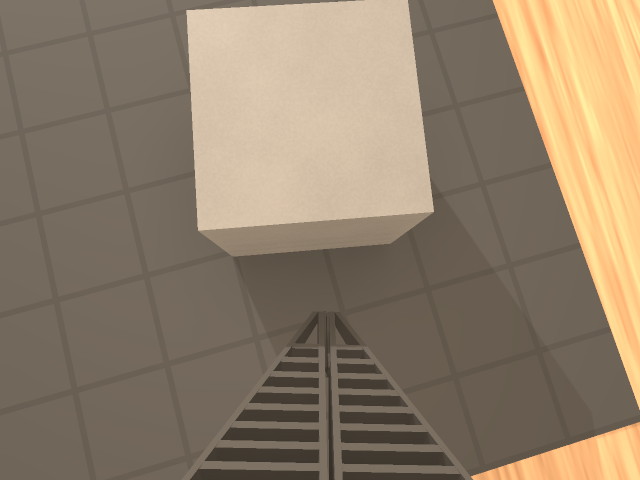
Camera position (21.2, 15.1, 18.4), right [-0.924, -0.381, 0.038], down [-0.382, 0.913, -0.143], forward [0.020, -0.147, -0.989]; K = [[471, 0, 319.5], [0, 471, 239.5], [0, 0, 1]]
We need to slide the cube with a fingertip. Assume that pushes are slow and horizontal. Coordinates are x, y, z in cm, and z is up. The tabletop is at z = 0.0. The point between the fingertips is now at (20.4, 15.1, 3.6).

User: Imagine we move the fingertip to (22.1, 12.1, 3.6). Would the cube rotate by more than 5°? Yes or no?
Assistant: No
